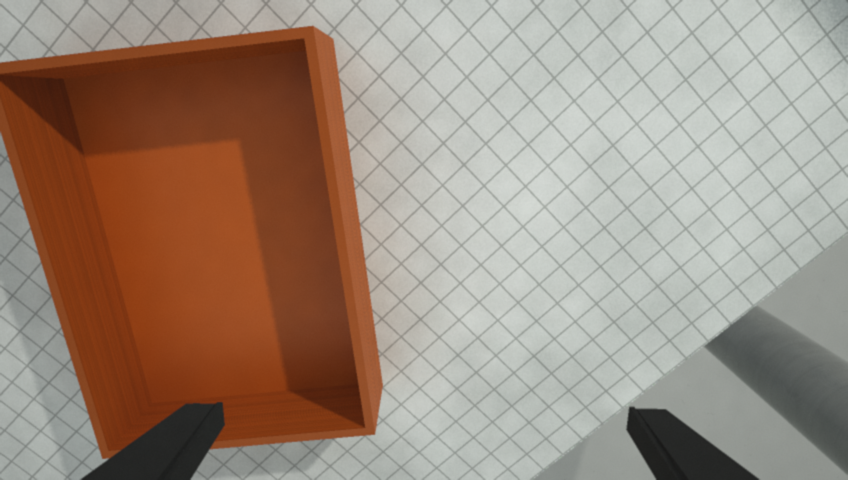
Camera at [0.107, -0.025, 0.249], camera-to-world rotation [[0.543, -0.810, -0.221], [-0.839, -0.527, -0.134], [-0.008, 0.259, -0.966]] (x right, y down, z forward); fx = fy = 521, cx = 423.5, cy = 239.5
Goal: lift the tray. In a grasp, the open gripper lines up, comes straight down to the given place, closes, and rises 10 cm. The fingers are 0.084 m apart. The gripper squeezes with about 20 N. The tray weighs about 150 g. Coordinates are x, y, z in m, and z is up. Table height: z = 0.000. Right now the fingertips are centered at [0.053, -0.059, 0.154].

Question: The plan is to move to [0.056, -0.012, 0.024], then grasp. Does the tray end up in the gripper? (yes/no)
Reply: yes
